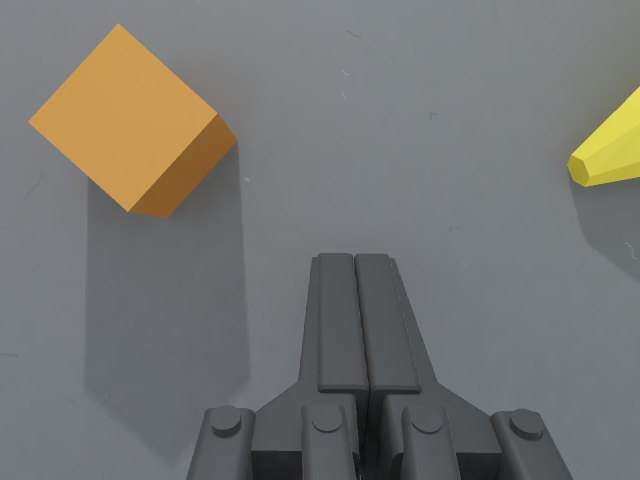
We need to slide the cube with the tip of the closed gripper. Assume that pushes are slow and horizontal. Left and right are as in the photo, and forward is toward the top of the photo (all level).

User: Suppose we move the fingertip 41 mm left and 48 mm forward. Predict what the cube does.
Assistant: It slides, and turns counterclockwise by about 40° (seen from above).

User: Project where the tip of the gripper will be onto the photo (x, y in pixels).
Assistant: (186, 107)

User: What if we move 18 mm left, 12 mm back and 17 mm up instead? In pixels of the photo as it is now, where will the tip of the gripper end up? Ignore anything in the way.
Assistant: (274, 362)

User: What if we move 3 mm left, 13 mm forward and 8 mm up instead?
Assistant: (339, 244)

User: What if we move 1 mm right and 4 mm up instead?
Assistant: (357, 298)

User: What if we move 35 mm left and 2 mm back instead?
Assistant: (210, 306)

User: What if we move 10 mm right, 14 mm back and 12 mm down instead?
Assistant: (381, 341)
